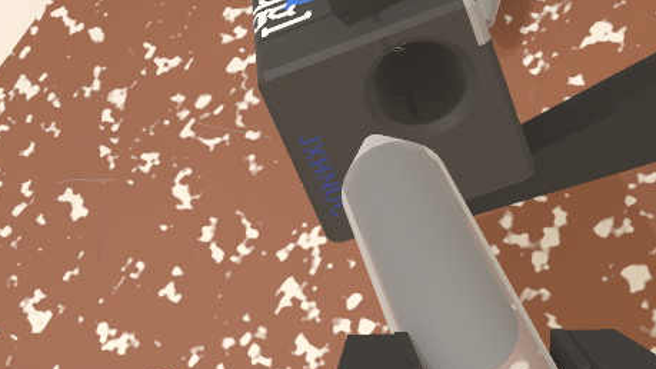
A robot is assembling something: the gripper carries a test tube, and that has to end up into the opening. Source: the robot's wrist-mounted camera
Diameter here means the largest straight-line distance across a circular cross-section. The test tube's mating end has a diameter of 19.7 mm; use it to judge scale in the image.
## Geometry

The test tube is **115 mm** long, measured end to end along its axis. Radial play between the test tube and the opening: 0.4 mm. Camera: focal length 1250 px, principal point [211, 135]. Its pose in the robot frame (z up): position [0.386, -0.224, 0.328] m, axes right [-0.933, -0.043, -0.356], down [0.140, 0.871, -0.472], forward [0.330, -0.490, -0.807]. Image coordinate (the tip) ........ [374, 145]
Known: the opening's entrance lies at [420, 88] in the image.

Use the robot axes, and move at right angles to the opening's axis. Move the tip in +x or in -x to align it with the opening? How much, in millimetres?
12 mm -x

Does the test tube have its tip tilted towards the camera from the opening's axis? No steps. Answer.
no

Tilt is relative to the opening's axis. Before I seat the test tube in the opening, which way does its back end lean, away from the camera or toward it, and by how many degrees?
Toward the camera, by 2 degrees.

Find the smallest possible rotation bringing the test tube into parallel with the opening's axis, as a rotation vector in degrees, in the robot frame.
[-2, 2, -5]

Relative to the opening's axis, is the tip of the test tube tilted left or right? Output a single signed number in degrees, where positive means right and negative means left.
-6

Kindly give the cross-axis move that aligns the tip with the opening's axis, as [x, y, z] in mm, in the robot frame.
[-11.7, 0.4, -6.3]

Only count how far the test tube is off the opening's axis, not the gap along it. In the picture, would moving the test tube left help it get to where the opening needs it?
No

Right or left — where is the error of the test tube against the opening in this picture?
Left

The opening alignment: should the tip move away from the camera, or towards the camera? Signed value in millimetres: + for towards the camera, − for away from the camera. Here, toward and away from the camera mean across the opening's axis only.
-6

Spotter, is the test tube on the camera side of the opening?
Yes

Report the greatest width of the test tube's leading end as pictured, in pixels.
25

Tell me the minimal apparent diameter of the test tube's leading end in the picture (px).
22

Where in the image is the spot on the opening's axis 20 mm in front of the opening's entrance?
[435, 134]

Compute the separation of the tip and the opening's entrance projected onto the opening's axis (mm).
28

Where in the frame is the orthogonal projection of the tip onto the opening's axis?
[441, 154]

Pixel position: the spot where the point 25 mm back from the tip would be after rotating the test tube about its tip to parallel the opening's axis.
[391, 217]

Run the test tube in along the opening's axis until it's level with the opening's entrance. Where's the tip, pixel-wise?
[359, 80]

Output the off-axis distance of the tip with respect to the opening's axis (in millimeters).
13
